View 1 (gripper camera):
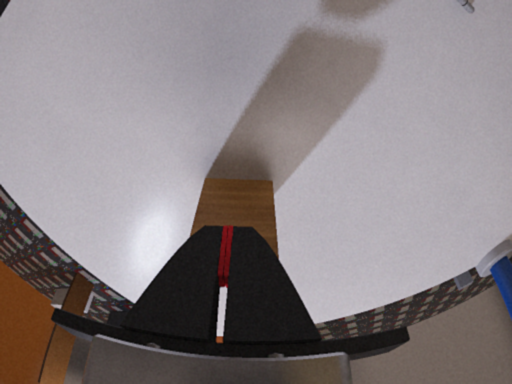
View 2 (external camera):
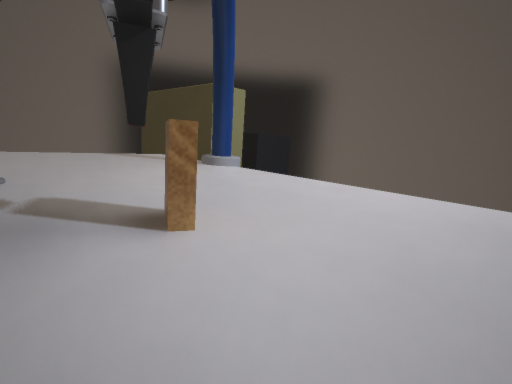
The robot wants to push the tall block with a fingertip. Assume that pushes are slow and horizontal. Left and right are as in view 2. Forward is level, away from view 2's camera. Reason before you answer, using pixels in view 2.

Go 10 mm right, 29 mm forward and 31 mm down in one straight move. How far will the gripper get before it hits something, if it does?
Path of the gripper's tip: (136, 126) to (165, 170)
Height above the table: 65 mm to 34 mm
After 26 mm, a finger hits the tall block at (167, 120).
Answer: About 26 mm
